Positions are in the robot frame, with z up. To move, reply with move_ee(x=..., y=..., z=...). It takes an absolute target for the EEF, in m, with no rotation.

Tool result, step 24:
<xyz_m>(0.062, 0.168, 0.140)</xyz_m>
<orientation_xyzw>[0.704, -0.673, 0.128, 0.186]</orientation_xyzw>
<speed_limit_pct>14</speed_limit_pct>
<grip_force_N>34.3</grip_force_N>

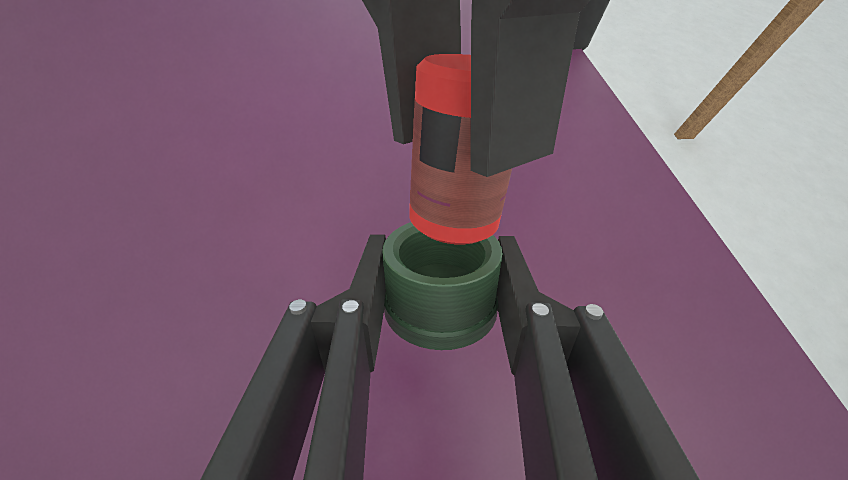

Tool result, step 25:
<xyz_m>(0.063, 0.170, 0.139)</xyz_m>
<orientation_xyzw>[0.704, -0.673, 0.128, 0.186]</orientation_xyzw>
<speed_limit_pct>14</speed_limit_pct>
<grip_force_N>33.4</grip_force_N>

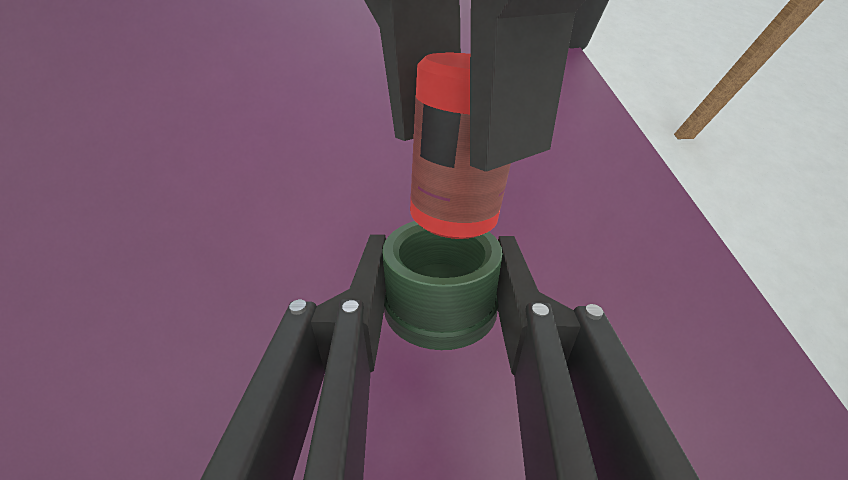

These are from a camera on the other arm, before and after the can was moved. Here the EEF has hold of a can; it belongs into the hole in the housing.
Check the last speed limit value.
14%
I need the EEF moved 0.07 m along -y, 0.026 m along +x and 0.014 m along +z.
move_ee(x=0.089, y=0.100, z=0.153)
